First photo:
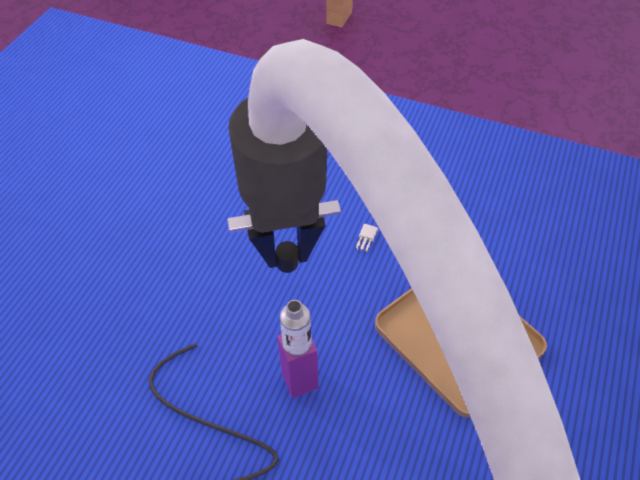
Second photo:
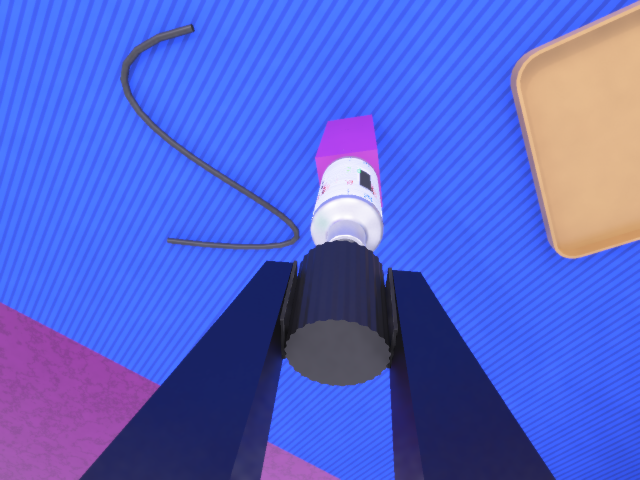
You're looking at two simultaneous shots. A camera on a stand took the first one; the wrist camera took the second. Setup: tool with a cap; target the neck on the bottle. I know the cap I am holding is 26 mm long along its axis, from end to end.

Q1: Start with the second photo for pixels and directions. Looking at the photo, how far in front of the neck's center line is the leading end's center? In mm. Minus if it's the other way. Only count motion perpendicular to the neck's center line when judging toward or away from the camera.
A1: 22
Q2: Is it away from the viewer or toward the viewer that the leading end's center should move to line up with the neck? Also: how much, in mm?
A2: away, 22 mm
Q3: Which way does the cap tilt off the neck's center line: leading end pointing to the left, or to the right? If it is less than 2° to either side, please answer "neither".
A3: neither
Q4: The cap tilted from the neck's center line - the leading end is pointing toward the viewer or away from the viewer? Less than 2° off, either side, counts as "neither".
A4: toward
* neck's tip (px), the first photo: (294, 306)
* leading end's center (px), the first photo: (287, 263)
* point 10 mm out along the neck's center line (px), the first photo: (293, 301)
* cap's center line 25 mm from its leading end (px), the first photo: (287, 251)
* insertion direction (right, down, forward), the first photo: [0.01, 0.60, 0.80]
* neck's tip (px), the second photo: (345, 253)
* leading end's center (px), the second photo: (340, 274)
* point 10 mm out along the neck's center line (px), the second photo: (344, 266)
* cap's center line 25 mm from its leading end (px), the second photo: (337, 350)
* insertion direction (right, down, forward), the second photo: [0.10, -0.48, 0.87]
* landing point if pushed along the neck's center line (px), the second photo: (346, 202)
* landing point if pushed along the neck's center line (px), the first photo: (289, 289)
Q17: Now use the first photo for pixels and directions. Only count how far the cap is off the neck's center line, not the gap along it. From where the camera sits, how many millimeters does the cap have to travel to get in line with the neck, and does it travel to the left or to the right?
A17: 3 mm, to the right
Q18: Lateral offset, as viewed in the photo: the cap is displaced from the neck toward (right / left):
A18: Left
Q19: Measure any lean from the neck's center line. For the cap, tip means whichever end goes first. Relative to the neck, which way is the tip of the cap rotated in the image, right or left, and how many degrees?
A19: Left, 2 degrees
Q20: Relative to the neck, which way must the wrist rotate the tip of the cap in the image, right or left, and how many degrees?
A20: Right, 2 degrees
